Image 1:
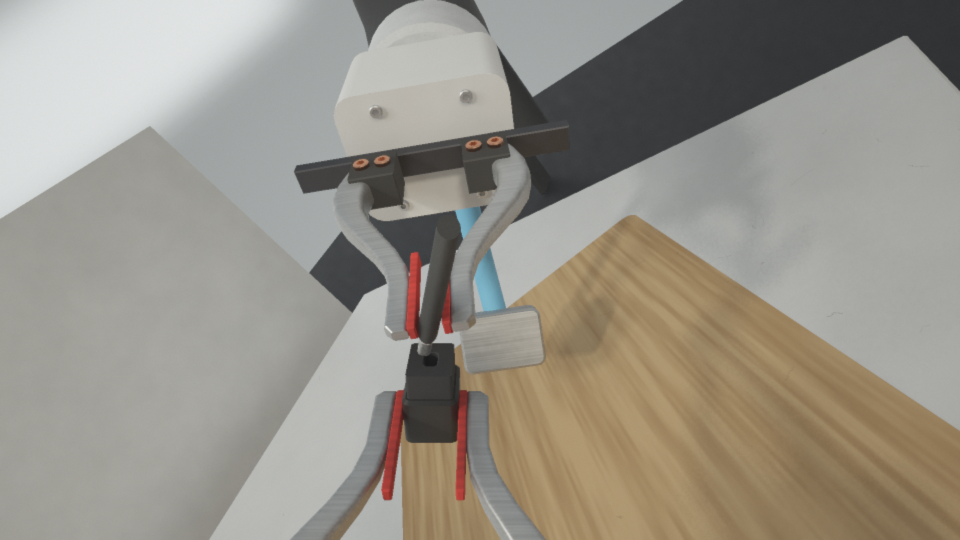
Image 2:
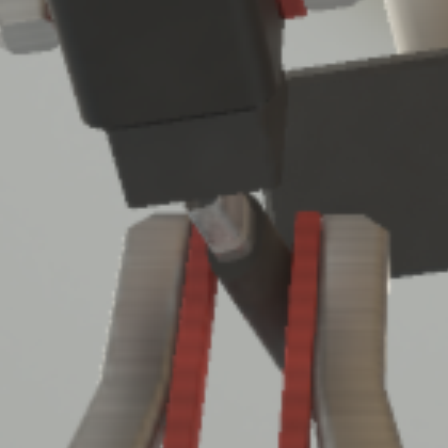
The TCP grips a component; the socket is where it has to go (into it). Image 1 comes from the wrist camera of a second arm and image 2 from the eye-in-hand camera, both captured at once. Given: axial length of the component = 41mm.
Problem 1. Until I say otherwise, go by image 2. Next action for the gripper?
Swing the component's rear end 13.7° left and 7.5° closer to the camera, pivoting on its tip. Shift the component 1.5 mm right and 0.7 mm closer to the camera. Then guide it straight in.
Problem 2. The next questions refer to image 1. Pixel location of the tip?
(424, 347)
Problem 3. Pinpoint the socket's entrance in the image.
(430, 359)
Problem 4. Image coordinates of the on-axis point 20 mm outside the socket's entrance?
(427, 298)
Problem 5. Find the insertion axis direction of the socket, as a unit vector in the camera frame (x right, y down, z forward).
[0.00, 0.88, 0.47]
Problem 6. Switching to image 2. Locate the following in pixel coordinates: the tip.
(202, 184)
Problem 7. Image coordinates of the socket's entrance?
(210, 144)
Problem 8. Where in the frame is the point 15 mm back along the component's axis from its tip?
(270, 288)
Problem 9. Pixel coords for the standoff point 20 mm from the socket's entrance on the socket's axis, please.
(256, 325)
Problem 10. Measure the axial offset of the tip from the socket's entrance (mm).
4.1 mm
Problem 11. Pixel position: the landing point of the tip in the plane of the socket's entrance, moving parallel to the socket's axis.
(192, 144)
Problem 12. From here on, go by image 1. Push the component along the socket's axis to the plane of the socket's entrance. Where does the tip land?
(425, 359)
